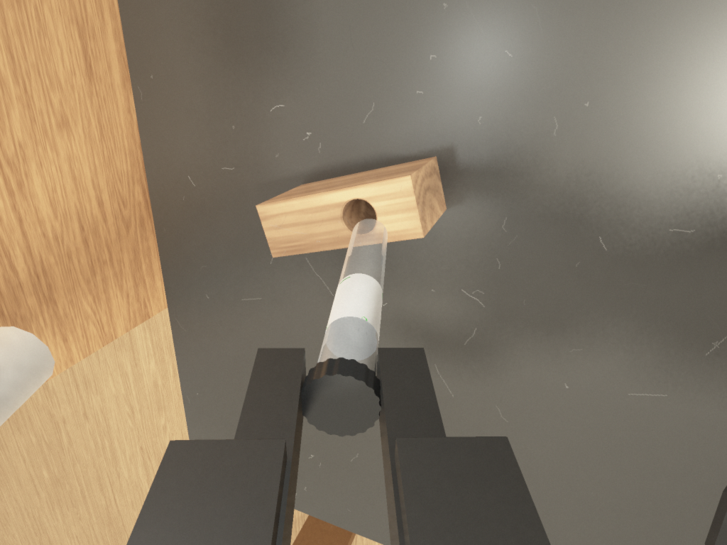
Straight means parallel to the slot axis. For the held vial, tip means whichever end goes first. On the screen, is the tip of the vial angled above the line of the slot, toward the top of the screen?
Yes
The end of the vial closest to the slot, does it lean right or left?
It leans left.
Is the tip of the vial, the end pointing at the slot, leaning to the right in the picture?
No
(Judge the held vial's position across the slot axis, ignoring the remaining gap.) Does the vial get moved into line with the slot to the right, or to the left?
left
